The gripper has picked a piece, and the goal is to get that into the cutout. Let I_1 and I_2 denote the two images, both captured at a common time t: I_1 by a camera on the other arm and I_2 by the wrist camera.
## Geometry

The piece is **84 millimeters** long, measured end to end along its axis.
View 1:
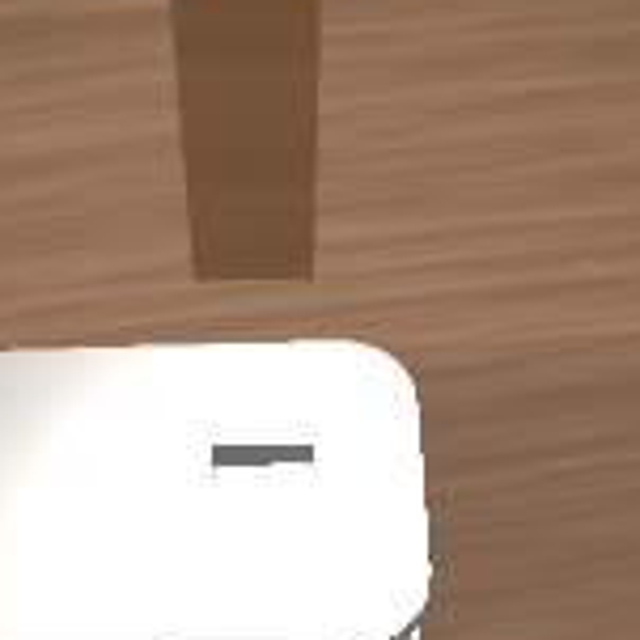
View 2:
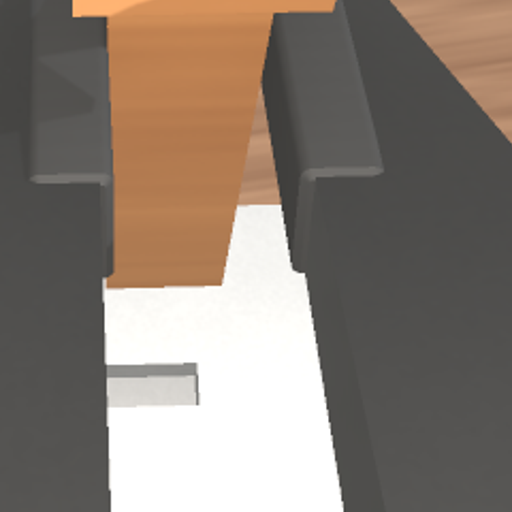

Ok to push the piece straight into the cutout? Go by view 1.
Yes. It's lined up and straight, so push it straight in.

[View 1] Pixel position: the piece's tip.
(253, 260)

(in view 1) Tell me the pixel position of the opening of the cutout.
(262, 463)

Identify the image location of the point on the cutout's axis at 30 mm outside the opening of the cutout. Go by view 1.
(256, 310)

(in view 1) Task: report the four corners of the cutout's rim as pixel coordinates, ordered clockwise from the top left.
(211, 445), (312, 442), (314, 481), (211, 484)

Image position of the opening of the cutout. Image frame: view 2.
(148, 385)

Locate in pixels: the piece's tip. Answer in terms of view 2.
(162, 264)

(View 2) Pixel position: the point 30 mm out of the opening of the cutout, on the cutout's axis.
(158, 293)

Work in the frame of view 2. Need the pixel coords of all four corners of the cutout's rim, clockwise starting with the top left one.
(98, 365), (197, 362), (199, 405), (99, 407)

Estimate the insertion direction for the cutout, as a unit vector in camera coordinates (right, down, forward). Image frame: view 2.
[-0.02, 0.49, 0.87]

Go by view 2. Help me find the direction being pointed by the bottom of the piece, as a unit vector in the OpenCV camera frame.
[-0.02, 0.49, 0.87]

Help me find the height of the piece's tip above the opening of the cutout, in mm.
37.9

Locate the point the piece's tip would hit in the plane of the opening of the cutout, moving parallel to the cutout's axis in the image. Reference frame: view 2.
(150, 385)

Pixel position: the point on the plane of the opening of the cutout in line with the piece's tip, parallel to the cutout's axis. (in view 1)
(261, 462)
